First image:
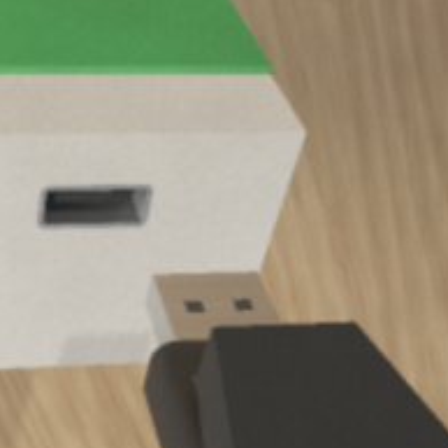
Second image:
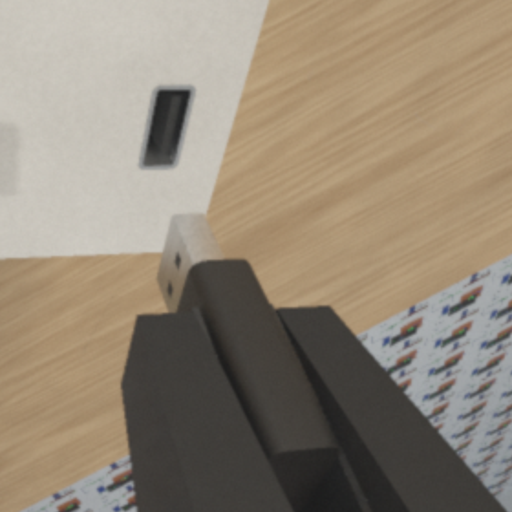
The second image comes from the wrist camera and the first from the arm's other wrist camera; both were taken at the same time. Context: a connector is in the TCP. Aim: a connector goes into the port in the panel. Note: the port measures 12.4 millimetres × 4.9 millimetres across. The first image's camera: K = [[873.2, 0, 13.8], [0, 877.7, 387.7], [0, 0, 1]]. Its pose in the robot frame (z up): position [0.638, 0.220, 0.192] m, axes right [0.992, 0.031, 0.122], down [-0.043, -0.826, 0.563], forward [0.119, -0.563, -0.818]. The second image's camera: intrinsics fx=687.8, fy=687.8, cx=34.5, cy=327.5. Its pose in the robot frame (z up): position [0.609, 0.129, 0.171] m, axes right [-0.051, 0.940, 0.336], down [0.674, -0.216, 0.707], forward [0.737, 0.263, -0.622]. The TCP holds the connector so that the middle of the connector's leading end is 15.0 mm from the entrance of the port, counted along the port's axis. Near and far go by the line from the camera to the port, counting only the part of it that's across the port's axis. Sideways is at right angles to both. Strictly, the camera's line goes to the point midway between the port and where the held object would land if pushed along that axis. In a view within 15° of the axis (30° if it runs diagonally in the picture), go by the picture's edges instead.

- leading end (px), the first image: (200, 287)
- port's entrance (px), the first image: (94, 206)
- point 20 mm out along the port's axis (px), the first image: (127, 320)
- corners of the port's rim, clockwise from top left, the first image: (45, 190), (148, 188), (141, 222), (42, 224)
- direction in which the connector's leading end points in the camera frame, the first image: [-0.11, -0.72, 0.68]
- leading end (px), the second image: (178, 246)
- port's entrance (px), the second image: (165, 129)
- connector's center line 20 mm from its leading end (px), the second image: (223, 355)
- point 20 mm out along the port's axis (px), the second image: (204, 216)
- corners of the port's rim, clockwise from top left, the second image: (157, 89), (191, 89), (173, 165), (142, 166)
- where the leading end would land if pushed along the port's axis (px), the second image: (153, 182)
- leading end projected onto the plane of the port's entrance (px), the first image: (169, 206)
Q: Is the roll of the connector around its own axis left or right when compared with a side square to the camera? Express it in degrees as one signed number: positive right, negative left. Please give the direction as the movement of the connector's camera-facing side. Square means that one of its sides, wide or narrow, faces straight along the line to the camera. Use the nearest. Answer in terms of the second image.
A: 27.7
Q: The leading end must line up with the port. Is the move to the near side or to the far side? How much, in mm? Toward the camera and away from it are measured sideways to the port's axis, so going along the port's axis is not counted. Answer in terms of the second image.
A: 8 mm to the near side
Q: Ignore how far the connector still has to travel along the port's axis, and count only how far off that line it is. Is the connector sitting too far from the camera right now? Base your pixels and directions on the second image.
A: Yes
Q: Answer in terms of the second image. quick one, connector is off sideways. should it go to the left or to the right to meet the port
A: to the right
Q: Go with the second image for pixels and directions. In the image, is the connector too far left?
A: Yes
